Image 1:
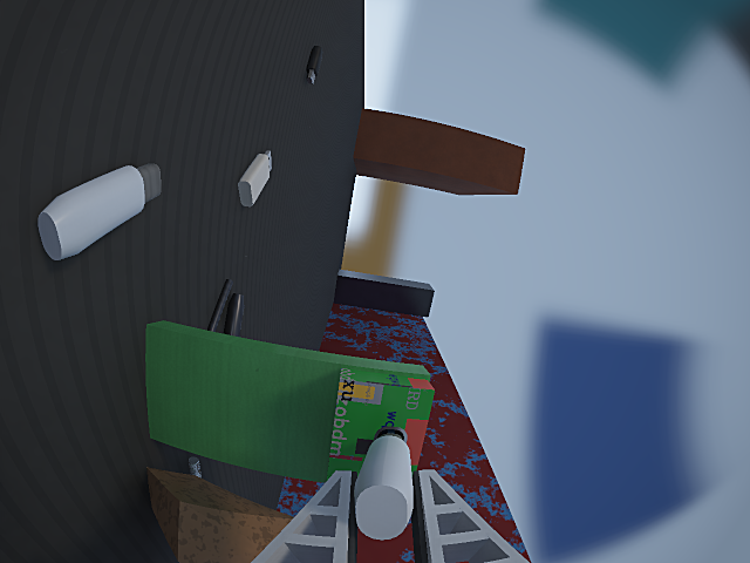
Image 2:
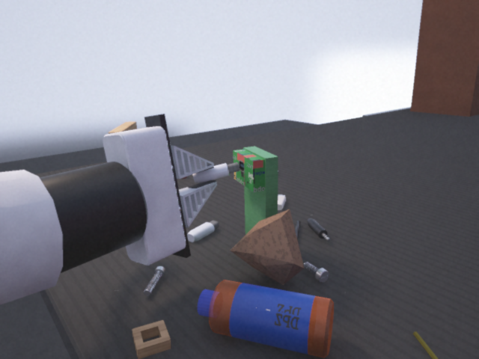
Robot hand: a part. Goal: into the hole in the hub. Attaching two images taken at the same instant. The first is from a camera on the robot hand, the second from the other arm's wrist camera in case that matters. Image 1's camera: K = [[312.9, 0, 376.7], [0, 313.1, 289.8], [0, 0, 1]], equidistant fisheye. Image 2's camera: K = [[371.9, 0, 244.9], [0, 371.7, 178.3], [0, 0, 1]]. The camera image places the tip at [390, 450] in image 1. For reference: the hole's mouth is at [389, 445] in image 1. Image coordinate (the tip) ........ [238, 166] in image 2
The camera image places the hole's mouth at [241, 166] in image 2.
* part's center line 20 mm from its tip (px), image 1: [387, 472]
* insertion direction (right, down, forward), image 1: [-0.08, -0.03, 1.00]
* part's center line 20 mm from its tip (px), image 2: [217, 171]
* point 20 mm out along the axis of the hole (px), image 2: [221, 168]
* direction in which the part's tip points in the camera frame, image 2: [0.96, -0.25, 0.11]
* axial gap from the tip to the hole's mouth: 3.0 mm
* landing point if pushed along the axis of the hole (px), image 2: [241, 166]
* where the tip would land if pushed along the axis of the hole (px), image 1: [389, 445]
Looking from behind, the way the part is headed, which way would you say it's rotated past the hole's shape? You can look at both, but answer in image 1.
Counterclockwise.
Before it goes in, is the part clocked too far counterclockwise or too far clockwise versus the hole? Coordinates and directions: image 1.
counterclockwise
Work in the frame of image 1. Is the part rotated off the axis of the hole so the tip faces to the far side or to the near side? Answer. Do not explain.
far side
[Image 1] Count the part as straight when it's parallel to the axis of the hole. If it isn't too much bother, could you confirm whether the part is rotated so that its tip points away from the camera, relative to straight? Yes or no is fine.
Yes
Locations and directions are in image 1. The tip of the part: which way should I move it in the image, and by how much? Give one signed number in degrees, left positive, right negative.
5.4°
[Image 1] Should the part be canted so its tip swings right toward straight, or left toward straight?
Left
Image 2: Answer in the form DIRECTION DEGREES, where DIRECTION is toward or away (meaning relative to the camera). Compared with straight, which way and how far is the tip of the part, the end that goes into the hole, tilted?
toward 16.0
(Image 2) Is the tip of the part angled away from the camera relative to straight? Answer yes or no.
no
